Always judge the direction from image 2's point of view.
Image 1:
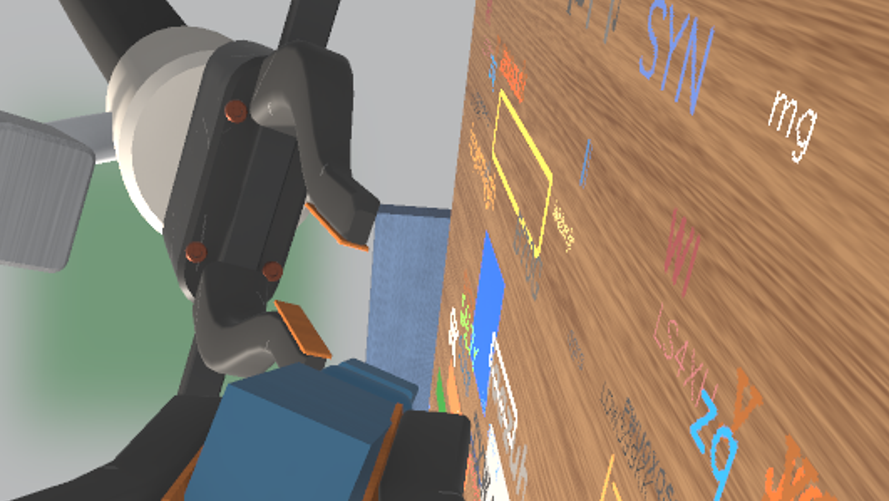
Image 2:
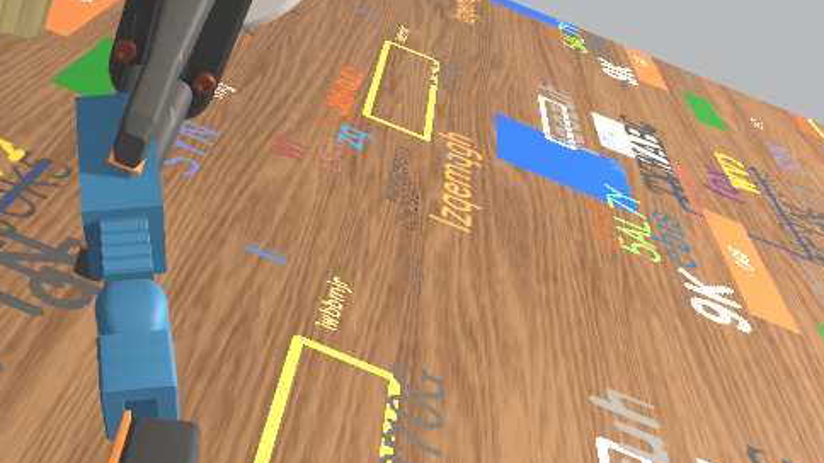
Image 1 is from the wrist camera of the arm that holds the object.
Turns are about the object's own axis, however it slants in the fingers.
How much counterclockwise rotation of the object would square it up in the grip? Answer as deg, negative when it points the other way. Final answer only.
-19.5
